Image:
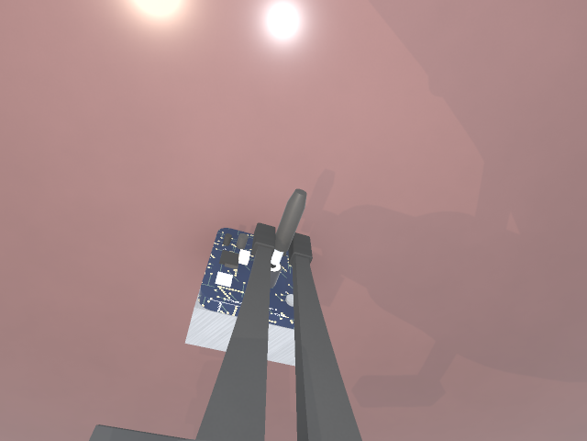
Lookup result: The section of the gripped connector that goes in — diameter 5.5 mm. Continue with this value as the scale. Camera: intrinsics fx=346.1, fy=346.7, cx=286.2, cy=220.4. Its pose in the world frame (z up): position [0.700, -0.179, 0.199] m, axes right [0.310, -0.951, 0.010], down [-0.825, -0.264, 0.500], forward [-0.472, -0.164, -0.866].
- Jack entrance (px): (271, 264)
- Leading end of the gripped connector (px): (274, 262)
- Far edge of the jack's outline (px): (272, 261)
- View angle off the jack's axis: 54 deg
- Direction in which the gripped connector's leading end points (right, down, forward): [-0.31, 0.82, 0.47]
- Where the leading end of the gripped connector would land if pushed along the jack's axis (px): (271, 269)
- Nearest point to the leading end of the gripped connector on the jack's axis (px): (273, 257)
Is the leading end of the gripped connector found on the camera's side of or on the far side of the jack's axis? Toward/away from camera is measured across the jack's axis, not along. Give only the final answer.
Camera's side
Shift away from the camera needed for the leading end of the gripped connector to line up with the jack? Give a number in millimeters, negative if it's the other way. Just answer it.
4.2
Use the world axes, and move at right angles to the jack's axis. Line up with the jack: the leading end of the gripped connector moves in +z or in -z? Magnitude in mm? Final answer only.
4.3 mm -z
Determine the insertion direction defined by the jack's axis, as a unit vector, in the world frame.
[-1.00, 0.00, 0.00]
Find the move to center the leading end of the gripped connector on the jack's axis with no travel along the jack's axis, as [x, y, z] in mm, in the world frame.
[0.0, 0.3, -4.3]
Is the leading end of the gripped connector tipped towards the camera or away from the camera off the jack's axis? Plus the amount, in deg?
0 deg
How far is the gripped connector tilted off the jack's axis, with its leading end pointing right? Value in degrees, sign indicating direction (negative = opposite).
0
